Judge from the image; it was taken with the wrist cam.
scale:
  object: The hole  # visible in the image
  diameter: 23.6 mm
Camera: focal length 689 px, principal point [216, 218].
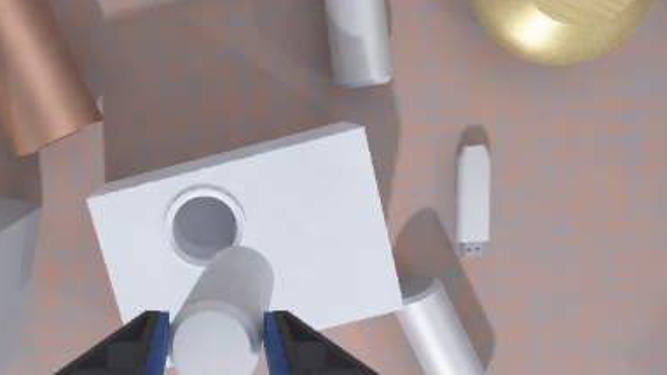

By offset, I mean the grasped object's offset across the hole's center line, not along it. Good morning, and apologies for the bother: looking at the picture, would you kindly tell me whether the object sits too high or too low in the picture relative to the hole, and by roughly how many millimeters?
Too low, by 10.2 mm
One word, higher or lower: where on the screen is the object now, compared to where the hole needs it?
lower
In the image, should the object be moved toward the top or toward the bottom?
Top
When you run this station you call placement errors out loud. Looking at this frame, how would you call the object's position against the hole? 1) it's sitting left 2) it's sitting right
2
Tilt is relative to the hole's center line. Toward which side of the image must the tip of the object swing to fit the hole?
Left
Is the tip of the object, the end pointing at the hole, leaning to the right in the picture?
Yes
